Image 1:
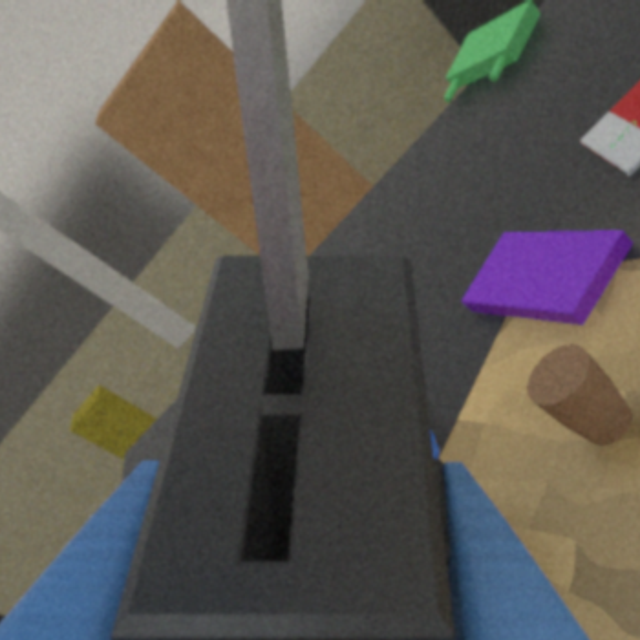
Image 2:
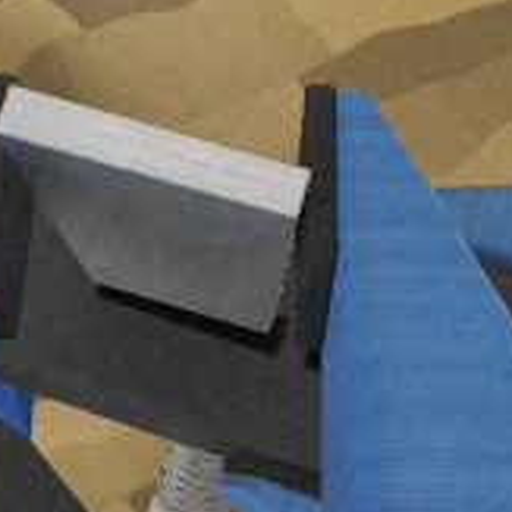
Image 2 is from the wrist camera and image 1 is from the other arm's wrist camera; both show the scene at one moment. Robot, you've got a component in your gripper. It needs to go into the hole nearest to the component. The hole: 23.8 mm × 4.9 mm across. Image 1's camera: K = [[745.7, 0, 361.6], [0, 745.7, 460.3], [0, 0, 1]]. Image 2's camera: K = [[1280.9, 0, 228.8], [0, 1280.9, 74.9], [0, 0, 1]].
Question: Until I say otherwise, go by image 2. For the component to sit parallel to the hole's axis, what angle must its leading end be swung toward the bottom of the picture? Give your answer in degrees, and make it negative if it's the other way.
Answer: 1
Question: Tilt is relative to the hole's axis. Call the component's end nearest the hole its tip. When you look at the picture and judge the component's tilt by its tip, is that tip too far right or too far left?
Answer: The tip is too far right.
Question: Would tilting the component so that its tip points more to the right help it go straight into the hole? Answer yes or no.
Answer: no
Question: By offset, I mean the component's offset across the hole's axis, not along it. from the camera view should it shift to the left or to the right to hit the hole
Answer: to the right
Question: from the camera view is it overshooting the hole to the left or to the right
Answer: to the left
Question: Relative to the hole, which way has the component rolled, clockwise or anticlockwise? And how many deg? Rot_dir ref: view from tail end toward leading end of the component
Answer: Anticlockwise, 1°
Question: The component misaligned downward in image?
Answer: No
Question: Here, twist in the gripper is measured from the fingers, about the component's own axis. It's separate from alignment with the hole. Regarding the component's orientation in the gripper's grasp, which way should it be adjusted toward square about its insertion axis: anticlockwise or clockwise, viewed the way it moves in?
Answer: Anticlockwise
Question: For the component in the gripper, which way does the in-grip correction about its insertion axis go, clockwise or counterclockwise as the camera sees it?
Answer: counterclockwise
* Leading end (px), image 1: (292, 309)
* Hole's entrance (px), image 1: (288, 341)
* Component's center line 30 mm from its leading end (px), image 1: (265, 69)
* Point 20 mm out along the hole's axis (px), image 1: (279, 204)
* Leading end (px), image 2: (184, 292)
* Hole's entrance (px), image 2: (192, 306)
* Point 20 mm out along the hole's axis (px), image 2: (207, 278)
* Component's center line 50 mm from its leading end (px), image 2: (164, 209)
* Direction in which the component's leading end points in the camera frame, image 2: [0.00, 0.31, 0.95]
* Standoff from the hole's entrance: 4.2 mm
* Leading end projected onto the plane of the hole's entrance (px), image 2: (182, 298)
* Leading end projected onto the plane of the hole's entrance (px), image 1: (293, 335)
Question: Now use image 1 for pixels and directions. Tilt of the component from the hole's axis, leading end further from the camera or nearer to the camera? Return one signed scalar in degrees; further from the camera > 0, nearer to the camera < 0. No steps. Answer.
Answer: -6
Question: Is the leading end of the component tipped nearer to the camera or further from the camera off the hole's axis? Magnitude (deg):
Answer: Nearer, 6°
